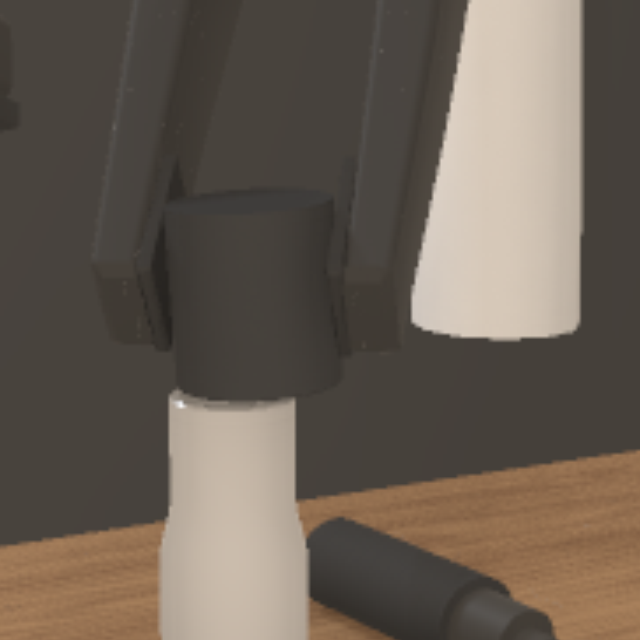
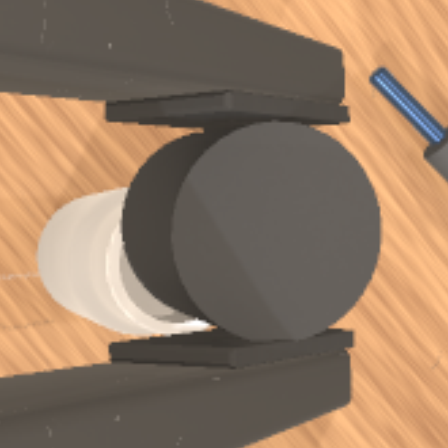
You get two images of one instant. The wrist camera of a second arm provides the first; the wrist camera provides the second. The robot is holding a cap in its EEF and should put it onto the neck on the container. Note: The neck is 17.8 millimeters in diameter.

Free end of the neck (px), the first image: (231, 394)
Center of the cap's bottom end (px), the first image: (260, 381)
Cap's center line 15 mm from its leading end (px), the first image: (253, 274)
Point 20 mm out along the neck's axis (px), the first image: (229, 253)
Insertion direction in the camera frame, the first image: [0.04, 0.94, 0.33]
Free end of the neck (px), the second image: (178, 263)
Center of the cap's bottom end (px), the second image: (213, 224)
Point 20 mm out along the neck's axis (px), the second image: (217, 267)
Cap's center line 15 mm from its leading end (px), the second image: (250, 228)
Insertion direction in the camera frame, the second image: [-0.34, 0.03, 0.94]
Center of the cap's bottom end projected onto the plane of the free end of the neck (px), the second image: (208, 224)
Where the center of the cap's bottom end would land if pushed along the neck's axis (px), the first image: (260, 401)
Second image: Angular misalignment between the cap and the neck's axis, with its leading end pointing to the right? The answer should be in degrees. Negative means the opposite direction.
-2
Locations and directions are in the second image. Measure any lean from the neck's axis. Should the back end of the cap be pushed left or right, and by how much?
Left, 2°
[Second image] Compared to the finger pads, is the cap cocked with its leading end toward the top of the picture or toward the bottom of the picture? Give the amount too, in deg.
3 degrees up
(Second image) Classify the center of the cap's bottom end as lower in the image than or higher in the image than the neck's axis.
Higher
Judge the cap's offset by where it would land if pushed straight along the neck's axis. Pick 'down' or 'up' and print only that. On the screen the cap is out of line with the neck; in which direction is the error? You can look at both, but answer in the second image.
up
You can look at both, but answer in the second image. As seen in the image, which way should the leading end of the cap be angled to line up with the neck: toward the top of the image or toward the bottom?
bottom
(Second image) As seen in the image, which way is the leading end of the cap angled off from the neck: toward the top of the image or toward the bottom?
top
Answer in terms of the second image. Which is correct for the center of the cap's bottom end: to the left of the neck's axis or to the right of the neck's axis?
Right
